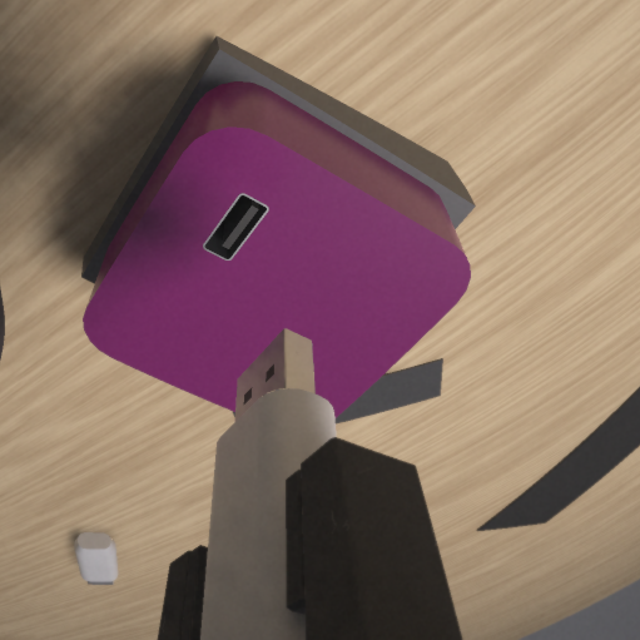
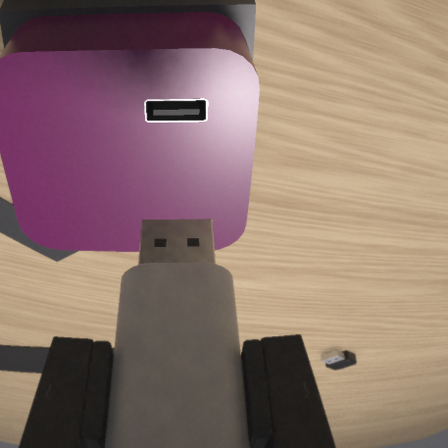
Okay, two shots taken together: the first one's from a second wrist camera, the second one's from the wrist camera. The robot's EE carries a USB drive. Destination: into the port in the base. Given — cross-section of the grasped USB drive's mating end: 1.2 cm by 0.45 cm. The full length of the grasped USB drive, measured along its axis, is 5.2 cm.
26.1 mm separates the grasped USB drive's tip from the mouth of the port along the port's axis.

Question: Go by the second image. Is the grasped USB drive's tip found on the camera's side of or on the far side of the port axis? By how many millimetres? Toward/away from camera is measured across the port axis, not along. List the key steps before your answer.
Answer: The second image: leading end at [176, 227], port at [176, 110]
The first image: leading end at [273, 360], port at [235, 228]
Let g be the gap along the axis, d the offset away from the second image's camera, and s the offset to the right in the second image
s ≈ -0.2 mm
In the second image it looks 20.3 mm out along the axis: 0.53 g + 0.85 d = 20.3
In the first image it looks 6.8 mm across the axis (right is positive): 0.89 d + 0.45 s = 6.8
Solving: g = 25.9 mm, d = 7.7 mm
Answer: far side, 7.7 mm

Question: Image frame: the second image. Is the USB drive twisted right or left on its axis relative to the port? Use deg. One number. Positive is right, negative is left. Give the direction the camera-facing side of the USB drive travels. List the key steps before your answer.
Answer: Across its leading end, its midline runs from [141, 227] to [211, 226]
Matched to the port, that would run from [141, 227] to [211, 226]
So it's rolled about 0°
Answer: 0
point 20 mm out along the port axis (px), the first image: [228, 307]
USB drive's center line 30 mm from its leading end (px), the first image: [272, 558]
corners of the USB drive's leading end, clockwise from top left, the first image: [284, 326], [312, 339], [263, 390], [236, 378]
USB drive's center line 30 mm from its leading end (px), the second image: [177, 383]
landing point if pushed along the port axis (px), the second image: [175, 140]
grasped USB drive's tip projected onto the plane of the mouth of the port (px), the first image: [273, 249]

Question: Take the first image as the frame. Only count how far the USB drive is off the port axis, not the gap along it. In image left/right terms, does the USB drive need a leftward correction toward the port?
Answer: Yes

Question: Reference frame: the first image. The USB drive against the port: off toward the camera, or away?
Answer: away

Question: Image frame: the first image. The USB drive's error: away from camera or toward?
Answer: Away from the camera.
